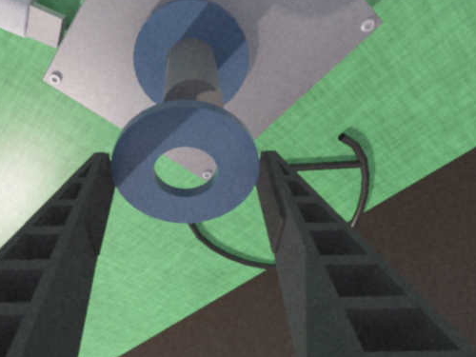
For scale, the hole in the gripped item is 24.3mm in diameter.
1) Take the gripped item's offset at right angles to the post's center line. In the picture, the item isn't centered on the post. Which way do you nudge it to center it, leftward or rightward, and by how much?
Rightward, 3.4 mm
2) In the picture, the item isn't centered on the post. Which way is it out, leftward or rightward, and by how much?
Leftward, 3.4 mm
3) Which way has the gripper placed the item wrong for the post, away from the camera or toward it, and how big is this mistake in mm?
Away from the camera, 17.6 mm.
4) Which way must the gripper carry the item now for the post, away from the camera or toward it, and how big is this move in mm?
Toward the camera, 17.6 mm.
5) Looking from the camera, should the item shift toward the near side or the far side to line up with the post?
Near side
